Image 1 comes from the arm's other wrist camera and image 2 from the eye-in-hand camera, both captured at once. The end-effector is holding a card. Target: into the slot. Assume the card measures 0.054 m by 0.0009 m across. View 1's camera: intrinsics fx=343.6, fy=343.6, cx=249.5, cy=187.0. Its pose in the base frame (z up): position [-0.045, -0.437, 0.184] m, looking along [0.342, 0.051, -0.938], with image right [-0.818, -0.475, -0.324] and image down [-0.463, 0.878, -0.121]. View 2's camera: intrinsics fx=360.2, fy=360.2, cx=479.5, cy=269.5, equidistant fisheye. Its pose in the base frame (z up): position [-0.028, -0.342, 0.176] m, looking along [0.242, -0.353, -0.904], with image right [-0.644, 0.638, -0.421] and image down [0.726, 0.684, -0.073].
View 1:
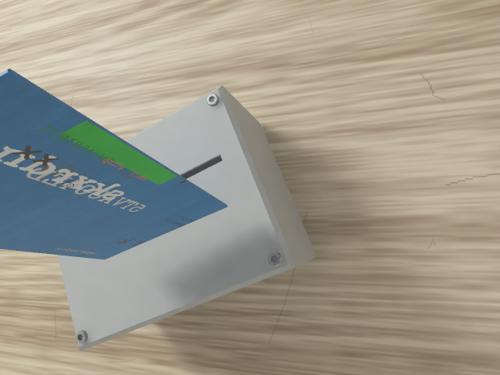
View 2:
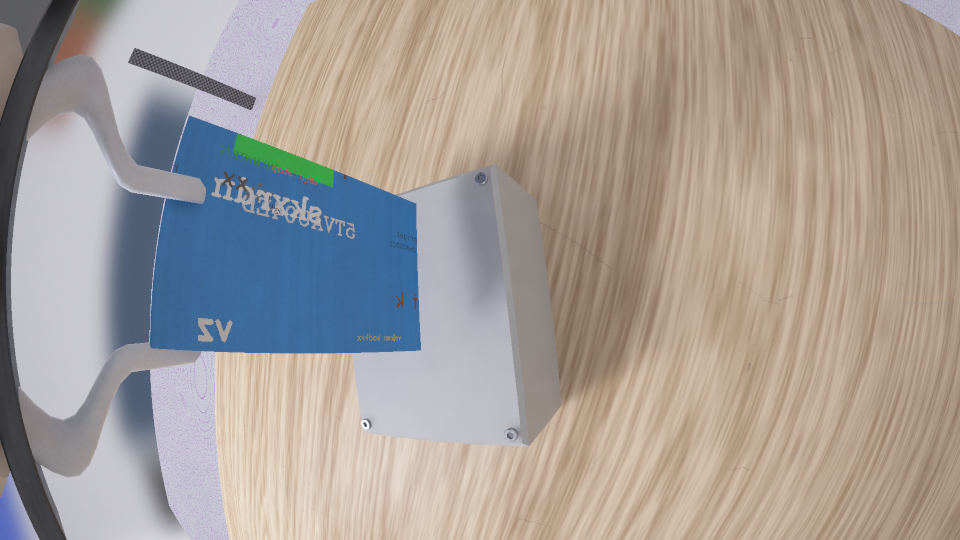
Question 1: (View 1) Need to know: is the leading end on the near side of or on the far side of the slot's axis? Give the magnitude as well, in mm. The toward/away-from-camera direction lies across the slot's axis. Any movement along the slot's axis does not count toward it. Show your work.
View 1: leading end at [164, 233], slot at [165, 185]
View 2: leading end at [417, 274], slot at [392, 284]
Let g be the gap along the axis, d the offset away from view 1's camera, and s the offset downward in view 1
s ≈ 19.0 mm
In view 1 it looks -3.4 mm out along the axis: 0.55 g + 0.83 d - 0.09 s = -3.4
In view 2 it looks -4.1 mm across the axis (down is positive): 0.95 d + 0.32 s = -4.1
Solving: g = 13.1 mm, d = -10.7 mm
=> 10.7 mm to the near side
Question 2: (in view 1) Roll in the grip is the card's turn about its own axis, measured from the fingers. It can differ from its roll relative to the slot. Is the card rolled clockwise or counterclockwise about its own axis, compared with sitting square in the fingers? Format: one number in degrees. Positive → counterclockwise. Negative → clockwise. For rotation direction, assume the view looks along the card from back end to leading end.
10
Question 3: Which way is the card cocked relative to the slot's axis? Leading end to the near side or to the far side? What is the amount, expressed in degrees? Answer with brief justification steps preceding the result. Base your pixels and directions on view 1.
Leading end at [164, 233]
50 mm back along its center line: [58, 204]
If it were straight, that would be at [48, 234]
The difference has a component of 3.1 px to the near side
At about 3.1 px/mm, that's 3.1 / 3.1 = 1.0 mm
Its back end leans asin(1.0 / 50) = 1° that way, so its leading end points to the far side
=> 1° to the far side
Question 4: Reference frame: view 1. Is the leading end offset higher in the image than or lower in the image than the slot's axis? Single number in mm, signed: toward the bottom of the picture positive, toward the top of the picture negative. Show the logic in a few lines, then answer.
Leading end at [164, 233], slot at [165, 185]
Gap along the axis ≈ 13.0 mm
Pushed straight in, it lands at [181, 233]
Its miss has a component of 45.1 px toward the bottom of the picture
Scale that way ≈ 2.38 px/mm
Offset = 45.1 / 2.38 = 18.9 mm
=> 18.9
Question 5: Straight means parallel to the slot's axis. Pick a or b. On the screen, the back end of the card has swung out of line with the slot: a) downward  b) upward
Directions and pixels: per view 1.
b
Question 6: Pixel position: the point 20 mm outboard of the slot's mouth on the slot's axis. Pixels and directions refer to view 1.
[136, 179]
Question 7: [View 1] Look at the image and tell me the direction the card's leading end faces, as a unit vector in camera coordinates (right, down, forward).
[0.29, 0.26, 0.92]
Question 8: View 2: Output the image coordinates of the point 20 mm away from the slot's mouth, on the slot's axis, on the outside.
[359, 281]
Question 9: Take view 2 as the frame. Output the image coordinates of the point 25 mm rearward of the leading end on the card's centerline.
[363, 263]
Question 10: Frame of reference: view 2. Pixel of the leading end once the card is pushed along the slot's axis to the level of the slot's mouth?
[436, 276]
